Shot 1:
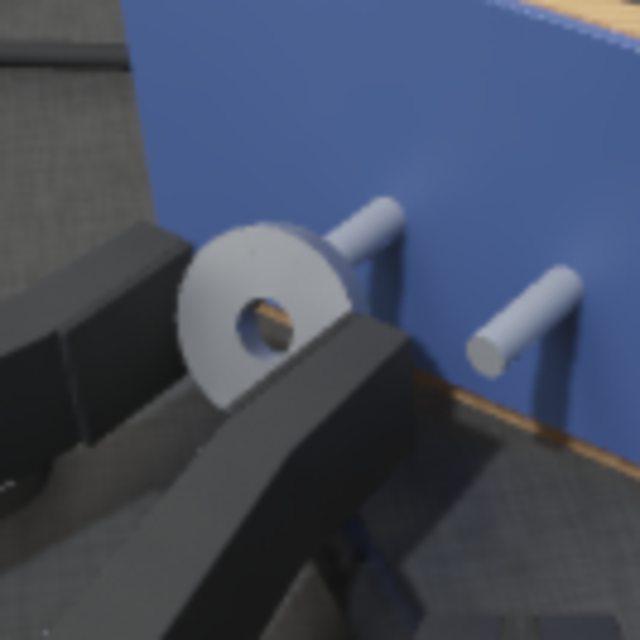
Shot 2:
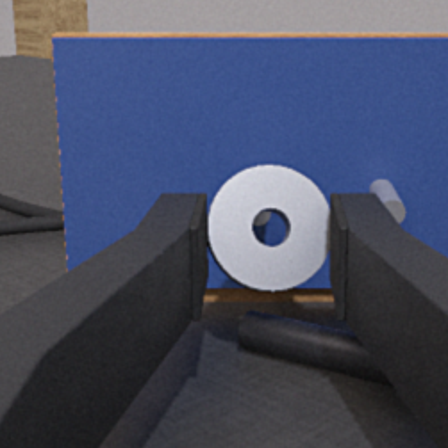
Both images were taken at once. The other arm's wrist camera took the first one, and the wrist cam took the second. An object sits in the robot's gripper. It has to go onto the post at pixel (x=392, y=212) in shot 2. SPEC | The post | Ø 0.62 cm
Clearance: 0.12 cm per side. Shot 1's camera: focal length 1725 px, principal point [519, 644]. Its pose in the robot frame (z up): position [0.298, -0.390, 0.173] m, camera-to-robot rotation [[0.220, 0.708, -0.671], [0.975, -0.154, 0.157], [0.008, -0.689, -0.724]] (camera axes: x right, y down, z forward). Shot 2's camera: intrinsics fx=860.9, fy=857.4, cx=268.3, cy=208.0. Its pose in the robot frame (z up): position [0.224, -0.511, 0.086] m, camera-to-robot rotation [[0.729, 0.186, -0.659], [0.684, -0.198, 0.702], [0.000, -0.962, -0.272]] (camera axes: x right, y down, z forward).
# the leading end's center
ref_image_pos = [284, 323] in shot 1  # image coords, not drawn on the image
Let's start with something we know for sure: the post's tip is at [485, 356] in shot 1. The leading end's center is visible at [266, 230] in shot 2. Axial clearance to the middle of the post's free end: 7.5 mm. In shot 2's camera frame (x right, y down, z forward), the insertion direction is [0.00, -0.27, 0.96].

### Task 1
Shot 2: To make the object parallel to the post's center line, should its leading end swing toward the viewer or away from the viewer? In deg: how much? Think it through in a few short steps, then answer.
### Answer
Leading end at [266, 230]
10 mm back along its center line: [275, 224]
If it were straight, that would be at [266, 244]
The difference has a component of 16.1 px toward the viewer
At about 4.48 px/mm, that's 16.1 / 4.48 = 3.6 mm
Its tail end leans asin(3.6 / 10) = 21° that way, so its leading end points away from the viewer
Answer: toward, 21 deg

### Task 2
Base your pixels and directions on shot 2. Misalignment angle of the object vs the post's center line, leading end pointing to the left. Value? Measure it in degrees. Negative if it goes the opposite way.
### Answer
16

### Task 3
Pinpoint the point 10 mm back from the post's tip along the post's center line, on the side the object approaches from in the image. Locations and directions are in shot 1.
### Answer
[441, 394]

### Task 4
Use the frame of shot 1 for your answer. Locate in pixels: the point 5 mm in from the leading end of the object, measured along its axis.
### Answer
[266, 328]

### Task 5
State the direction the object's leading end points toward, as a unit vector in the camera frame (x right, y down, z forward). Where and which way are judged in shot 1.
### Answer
[0.35, -0.32, 0.88]

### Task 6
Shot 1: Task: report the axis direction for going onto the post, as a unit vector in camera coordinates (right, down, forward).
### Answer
[0.56, -0.60, 0.57]

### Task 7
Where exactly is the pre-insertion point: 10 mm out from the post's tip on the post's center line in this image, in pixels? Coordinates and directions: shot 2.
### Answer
[398, 225]

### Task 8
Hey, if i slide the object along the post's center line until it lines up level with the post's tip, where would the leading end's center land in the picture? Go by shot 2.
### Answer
[266, 221]

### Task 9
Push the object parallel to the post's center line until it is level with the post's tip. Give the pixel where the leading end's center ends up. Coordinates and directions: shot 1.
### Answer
[317, 297]

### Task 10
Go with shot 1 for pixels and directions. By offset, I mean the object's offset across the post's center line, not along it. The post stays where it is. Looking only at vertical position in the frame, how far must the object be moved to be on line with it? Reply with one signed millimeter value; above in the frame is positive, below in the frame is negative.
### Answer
-20.6 mm

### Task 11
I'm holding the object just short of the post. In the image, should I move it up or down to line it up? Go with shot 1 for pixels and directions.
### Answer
down
